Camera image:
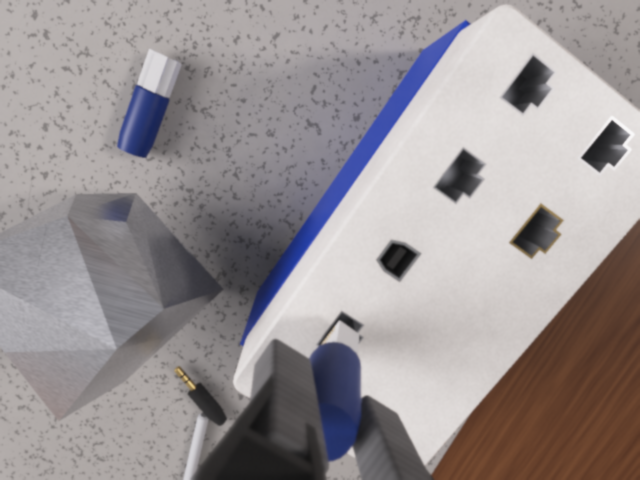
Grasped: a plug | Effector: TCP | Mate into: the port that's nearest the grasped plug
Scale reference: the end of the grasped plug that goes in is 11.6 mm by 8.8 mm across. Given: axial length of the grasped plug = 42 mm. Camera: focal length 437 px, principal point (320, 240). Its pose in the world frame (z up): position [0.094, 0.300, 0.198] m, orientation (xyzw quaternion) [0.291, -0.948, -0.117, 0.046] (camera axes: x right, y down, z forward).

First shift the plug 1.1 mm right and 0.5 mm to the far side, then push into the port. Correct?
Not yet. Swing the plug's back end 6° right and 5° to the far side, pivoting on its tip. Then make that move, and push it straight in.

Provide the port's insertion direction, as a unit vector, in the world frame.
[0.00, 0.00, -1.00]

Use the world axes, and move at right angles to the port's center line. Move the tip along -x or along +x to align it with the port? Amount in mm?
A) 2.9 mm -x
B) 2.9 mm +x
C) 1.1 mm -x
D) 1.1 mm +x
C

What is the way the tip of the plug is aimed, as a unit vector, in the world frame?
[-0.14, 0.00, -0.99]

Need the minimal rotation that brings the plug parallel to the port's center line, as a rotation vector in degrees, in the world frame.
[0, -8, 0]
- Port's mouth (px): (340, 334)
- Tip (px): (337, 342)
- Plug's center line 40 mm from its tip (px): (325, 426)
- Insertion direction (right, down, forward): [-0.02, -0.25, 0.97]
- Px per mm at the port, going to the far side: 3.1
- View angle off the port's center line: 27°
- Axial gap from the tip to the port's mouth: 5.4 mm
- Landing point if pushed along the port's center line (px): (336, 333)
